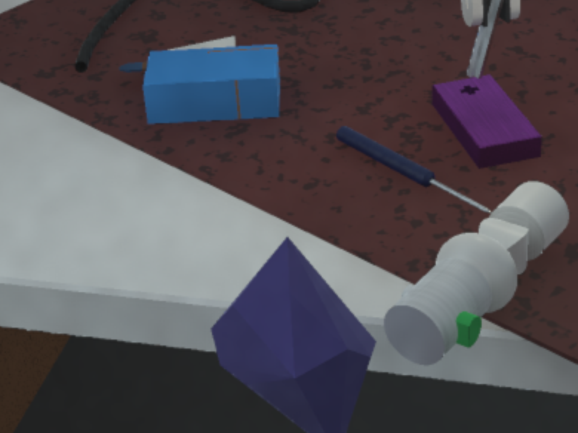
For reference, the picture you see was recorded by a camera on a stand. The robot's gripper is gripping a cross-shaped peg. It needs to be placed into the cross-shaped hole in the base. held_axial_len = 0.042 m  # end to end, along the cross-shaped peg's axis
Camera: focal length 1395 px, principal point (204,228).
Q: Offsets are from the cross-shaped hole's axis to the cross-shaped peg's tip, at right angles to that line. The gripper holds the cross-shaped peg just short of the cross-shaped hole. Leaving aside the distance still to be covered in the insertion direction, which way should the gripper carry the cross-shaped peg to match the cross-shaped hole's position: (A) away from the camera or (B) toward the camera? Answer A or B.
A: A
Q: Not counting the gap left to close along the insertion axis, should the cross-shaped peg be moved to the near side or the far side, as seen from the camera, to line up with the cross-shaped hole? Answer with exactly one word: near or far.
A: far
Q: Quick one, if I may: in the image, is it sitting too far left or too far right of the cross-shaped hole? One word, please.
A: right
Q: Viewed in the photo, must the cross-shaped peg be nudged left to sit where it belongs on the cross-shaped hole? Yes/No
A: Yes
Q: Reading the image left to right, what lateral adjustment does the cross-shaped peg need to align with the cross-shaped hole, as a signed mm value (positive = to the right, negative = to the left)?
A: -2.1 mm
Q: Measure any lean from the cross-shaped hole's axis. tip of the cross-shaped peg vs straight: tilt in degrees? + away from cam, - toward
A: -4°
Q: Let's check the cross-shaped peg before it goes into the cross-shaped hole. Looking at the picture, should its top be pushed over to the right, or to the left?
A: Left
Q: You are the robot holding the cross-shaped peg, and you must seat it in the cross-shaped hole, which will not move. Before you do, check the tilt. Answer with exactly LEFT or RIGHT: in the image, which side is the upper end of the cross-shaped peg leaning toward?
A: RIGHT
